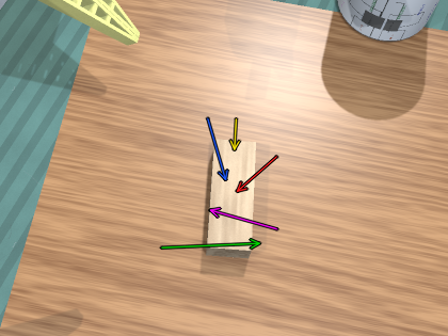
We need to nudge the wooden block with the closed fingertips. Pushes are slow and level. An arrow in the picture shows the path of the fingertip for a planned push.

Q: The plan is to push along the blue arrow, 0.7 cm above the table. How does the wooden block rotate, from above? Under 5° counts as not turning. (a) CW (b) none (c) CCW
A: b
